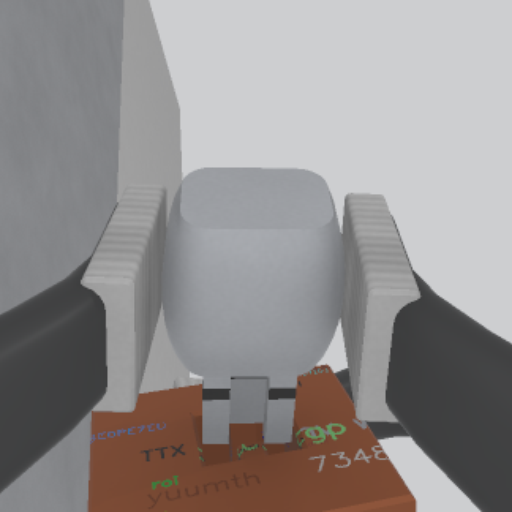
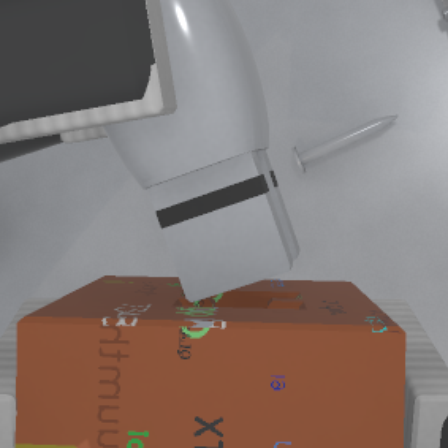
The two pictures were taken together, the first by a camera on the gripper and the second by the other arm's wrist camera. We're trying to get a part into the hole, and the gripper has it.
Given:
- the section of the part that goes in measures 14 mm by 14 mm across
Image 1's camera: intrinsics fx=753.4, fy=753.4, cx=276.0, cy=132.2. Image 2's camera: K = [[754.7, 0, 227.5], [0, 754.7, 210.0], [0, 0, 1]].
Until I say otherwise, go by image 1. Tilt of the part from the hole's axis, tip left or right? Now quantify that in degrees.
left, 5 degrees
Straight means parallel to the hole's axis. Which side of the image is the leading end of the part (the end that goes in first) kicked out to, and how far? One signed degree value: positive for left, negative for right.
5°
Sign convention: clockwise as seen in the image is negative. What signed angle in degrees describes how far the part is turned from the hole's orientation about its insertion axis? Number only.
-9
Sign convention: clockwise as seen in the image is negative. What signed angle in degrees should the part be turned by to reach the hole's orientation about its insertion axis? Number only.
9
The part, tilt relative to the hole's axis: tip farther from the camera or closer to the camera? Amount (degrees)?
farther, 20 degrees
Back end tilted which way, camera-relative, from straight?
Toward the camera.
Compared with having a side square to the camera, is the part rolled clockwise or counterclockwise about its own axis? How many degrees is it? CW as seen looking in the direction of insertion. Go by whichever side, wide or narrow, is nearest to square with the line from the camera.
counterclockwise, 4 degrees
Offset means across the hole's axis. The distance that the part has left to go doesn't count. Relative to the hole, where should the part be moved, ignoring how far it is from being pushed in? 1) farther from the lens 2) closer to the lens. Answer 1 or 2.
2
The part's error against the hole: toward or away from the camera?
Away
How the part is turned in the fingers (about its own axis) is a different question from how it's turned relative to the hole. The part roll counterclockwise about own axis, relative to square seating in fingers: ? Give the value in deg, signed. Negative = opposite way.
4
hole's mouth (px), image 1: (246, 429)
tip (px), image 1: (245, 409)
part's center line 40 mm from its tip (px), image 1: (255, 208)
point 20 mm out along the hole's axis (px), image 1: (238, 313)
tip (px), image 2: (247, 277)
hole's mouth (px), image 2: (240, 298)
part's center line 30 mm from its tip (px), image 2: (173, 65)
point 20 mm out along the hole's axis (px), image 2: (243, 150)
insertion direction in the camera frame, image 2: [-0.02, 1.00, 0.02]
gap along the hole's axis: 2.9 mm
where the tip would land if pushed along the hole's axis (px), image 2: (247, 298)
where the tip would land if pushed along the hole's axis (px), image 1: (246, 426)
